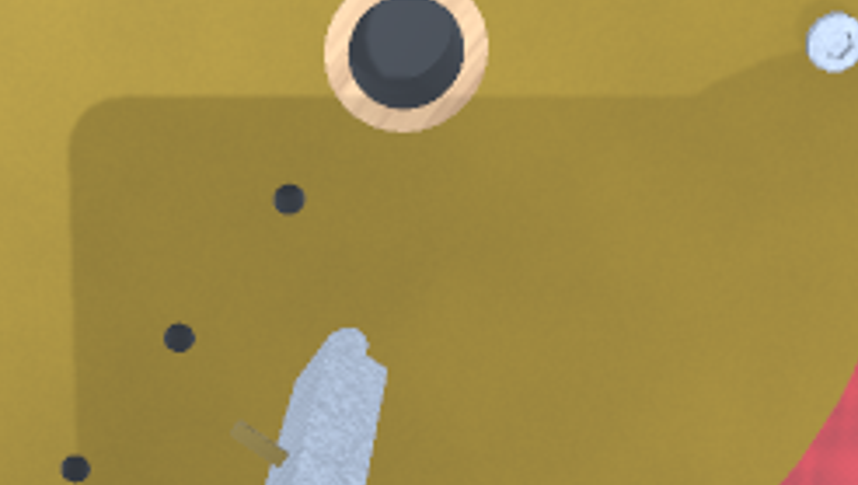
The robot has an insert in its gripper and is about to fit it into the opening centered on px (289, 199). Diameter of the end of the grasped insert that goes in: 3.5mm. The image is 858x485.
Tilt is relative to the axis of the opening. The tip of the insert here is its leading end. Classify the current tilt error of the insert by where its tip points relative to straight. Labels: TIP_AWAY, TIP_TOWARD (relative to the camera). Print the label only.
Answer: TIP_AWAY
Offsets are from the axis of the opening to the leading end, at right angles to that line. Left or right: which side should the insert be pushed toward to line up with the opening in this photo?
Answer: left
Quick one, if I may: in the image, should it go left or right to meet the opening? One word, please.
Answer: left
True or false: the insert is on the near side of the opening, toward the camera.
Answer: True
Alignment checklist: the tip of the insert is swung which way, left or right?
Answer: right
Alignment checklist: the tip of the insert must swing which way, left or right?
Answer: left
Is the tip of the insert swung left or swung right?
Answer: It's swung right.
